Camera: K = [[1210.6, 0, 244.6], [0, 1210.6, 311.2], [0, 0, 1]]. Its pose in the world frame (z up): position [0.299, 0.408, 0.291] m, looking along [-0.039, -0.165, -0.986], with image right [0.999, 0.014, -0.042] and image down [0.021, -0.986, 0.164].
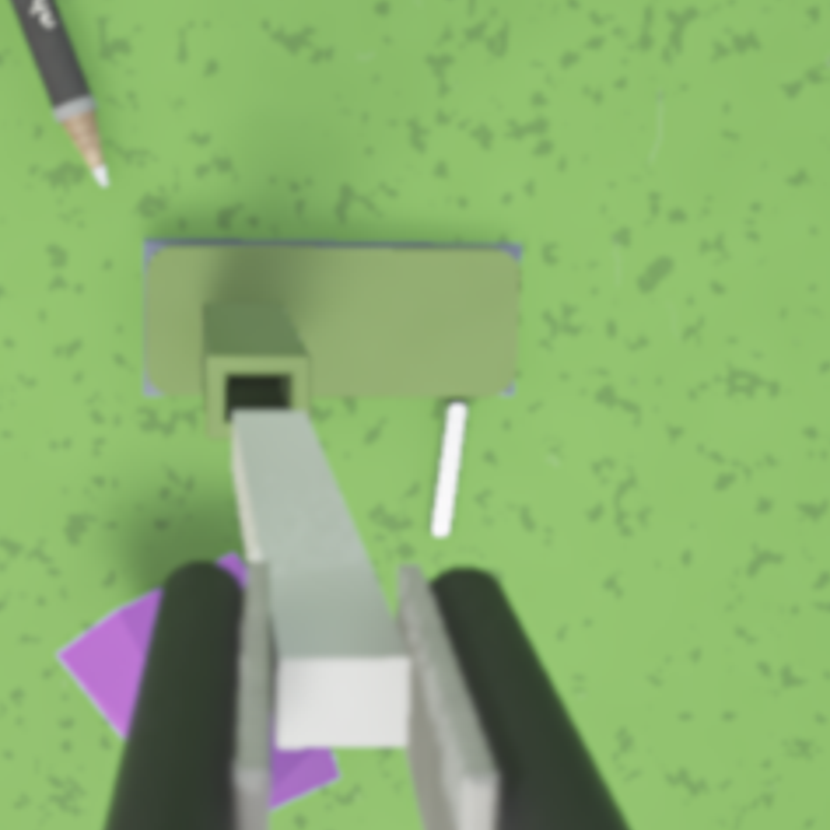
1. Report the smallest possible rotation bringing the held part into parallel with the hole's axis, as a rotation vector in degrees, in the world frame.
[0, 0, 0]

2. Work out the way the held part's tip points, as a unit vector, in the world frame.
[-0.10, 0.00, -1.00]

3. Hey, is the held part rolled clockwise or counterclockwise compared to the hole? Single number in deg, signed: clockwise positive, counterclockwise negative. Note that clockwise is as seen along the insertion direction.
0

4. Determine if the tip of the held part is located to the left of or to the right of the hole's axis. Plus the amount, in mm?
0.0 mm

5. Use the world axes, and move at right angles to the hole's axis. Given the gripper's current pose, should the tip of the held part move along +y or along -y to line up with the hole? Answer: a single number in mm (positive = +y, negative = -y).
0.3

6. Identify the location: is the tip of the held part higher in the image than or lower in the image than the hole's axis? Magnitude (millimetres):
lower, 0.3 mm

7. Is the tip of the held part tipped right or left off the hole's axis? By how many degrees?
0°

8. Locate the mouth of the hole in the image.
[258, 398]

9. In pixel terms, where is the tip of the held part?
[268, 436]

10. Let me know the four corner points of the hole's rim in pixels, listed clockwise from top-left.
[225, 374], [293, 374], [292, 421], [224, 421]

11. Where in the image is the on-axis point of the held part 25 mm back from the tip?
[281, 482]

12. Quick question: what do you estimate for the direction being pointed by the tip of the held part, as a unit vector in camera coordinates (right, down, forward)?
[-0.06, -0.17, 0.98]

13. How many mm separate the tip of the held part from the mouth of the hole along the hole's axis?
Can't tell exactly from nearly end-on: about 19 to 43 mm. A look from the side would help.

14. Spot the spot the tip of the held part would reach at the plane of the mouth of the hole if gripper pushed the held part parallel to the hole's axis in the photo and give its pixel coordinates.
[258, 399]
